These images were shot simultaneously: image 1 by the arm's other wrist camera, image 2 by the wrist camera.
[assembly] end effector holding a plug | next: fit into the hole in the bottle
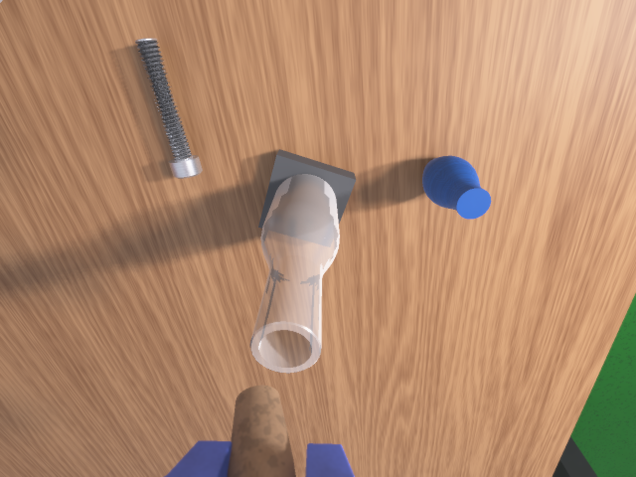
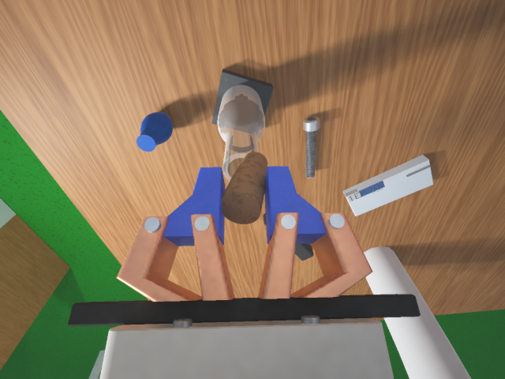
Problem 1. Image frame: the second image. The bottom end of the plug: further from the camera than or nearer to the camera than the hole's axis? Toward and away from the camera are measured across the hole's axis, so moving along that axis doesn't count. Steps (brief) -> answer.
The second image: tip at (255,162), hole at (241,170)
The first image: tip at (257,400), hole at (285,349)
Let g be the gap along the axis, d the offset away from the second image's camera, and s the offset to the right in the second image
s ≈ 6.8 mm
In the second image it looks -3.3 mm out along the axis: 0.53 g + 0.85 d - 0.05 s = -3.3
In the first image it looks 12.9 mm out along the axis: 0.74 g - 0.66 d + 0.11 s = 12.9
Solving: g = 8.6 mm, d = -8.8 mm
Final answer: Nearer

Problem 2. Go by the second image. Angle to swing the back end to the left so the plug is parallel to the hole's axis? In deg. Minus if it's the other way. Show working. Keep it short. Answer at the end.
Tip at (255,162)
30 mm back along its center line: (240,205)
If it were straight, that would be at (259,206)
The difference has a component of 18.8 px to the left
At about 2.84 px/mm, that's 18.8 / 2.84 = 6.6 mm
Its back end leans asin(6.6 / 30) = 13° that way, so its tip points to the right
Final answer: -13
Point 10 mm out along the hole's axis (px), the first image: (281,382)
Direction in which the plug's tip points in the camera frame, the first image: [-0.21, -0.46, 0.86]
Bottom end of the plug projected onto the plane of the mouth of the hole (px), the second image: (254,153)
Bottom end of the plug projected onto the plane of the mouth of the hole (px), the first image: (263,372)
